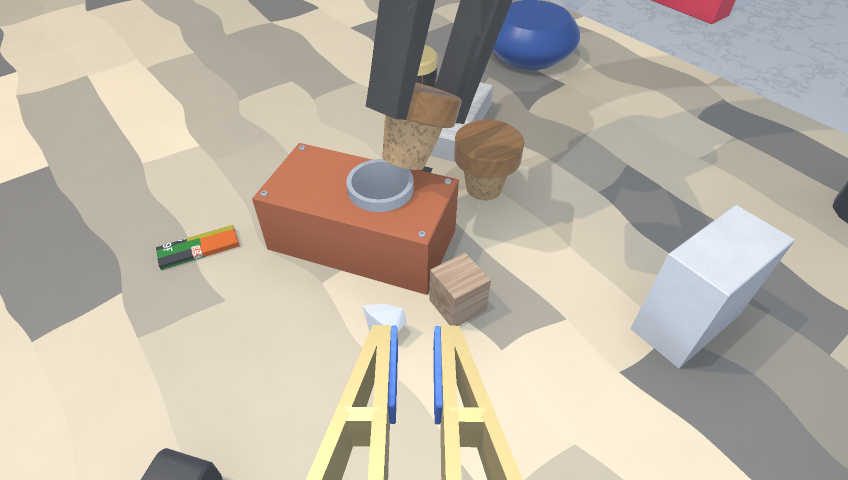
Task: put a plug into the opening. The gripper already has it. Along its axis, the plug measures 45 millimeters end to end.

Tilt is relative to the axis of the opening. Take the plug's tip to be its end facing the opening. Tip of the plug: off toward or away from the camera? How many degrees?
Toward, 24°
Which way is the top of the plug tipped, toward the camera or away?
away
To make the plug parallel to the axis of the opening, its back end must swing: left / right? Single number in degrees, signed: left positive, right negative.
17
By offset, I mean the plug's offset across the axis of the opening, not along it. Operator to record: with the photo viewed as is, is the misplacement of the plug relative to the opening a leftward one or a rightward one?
Rightward
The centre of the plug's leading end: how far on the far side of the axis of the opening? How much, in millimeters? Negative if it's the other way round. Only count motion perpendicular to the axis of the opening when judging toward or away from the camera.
8
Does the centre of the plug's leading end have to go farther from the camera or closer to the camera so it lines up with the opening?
closer
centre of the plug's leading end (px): (403, 162)
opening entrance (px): (380, 179)
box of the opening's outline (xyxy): [351, 161, 408, 199]
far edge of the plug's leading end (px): (399, 156)
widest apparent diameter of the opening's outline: 57 px
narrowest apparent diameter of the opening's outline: 37 px
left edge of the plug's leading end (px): (382, 157)
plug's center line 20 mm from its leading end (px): (411, 130)
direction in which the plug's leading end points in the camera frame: [-0.26, 0.90, 0.35]
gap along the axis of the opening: 6 mm
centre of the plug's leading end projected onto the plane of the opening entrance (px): (403, 170)
